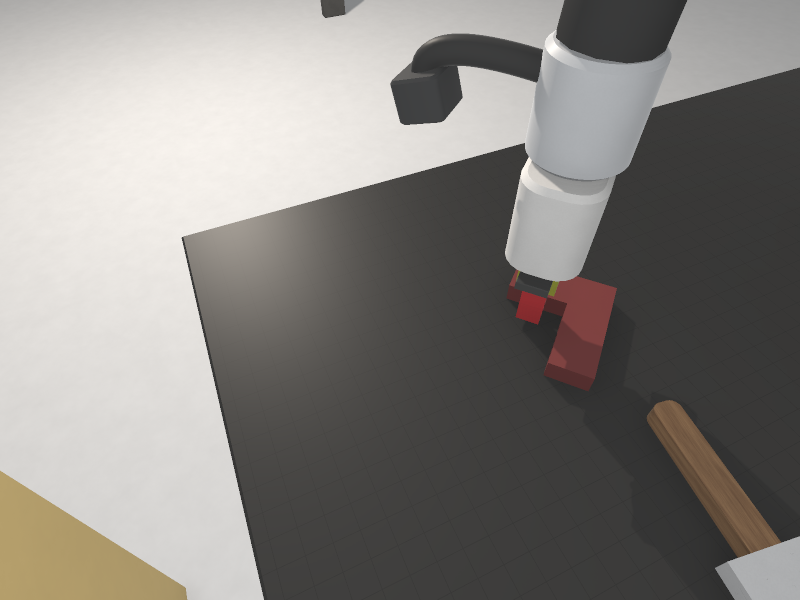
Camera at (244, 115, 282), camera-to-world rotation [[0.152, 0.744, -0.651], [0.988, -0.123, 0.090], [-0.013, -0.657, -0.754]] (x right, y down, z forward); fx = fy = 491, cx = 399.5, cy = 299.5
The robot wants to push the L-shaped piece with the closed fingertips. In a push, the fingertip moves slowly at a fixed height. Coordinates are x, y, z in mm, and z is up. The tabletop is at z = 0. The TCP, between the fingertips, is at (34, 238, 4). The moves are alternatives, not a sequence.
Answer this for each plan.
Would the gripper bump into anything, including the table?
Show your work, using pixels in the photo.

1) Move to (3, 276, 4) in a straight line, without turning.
Path of the gripper's tip: (528, 315) to (562, 278)
Height above the table: 4 mm to 4 mm
After 7 mm, a finger hits the L-shaped piece at (547, 305).
Answer: Yes

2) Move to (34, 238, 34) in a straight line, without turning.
Path of the gripper's tip: (528, 315) to (536, 287)
Height above the table: 4 mm to 34 mm
Nothing is in the way.
Answer: No

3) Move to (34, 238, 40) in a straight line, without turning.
Path of the gripper's tip: (528, 315) to (538, 281)
Height above the table: 4 mm to 40 mm
Nothing is in the way.
Answer: No
